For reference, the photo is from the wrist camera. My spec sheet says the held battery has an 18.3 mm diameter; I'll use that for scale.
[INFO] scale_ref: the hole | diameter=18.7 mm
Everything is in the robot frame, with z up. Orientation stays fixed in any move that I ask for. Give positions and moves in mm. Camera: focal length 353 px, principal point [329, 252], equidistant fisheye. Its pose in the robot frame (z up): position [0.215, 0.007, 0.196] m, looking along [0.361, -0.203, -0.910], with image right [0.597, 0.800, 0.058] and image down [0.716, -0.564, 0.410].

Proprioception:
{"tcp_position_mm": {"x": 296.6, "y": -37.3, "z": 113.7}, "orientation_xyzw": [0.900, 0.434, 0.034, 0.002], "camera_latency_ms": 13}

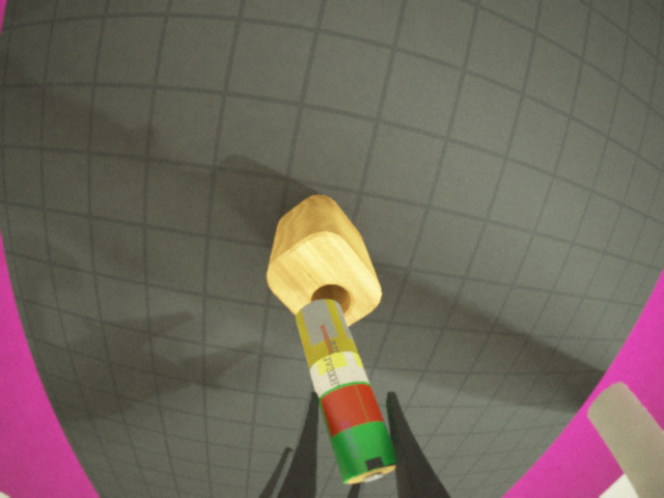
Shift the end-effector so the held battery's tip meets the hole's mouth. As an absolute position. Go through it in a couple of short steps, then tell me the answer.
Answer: Now at {"x": 296.6, "y": -37.3, "z": 113.7}
Move by {"x": 10.4, "y": 0.0, "z": -20.2}
x: 296.6 + 10.4 = 307.0
y: -37.3 + 0.0 = -37.3
z: 113.7 - 20.2 = 93.5
Final answer: {"x": 307.0, "y": -37.3, "z": 93.5}
